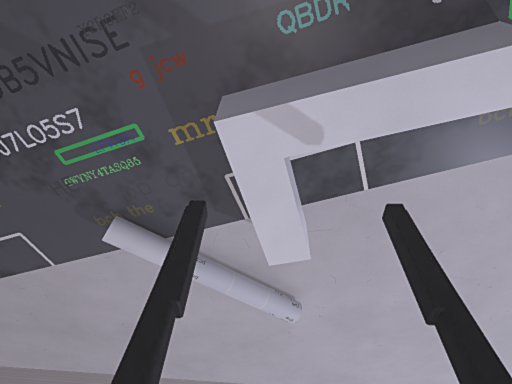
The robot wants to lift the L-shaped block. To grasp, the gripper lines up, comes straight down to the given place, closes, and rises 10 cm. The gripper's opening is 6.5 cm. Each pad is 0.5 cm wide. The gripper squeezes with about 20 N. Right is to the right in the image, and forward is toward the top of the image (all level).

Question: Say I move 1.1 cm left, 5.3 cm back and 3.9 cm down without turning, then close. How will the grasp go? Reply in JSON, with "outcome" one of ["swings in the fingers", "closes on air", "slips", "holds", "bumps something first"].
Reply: {"outcome": "holds"}

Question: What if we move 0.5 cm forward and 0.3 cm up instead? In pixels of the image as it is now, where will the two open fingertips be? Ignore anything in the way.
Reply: (204, 202) and (388, 205)

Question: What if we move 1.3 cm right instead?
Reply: (241, 208) and (419, 211)

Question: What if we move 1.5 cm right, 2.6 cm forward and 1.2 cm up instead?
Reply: (243, 166) and (470, 169)

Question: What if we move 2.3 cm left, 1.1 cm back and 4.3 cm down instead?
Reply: (177, 170) and (307, 171)

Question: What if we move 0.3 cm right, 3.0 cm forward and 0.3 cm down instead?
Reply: (210, 132) and (413, 134)

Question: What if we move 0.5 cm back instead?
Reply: (208, 218) and (380, 221)

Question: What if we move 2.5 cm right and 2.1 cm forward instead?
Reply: (275, 160) and (475, 162)
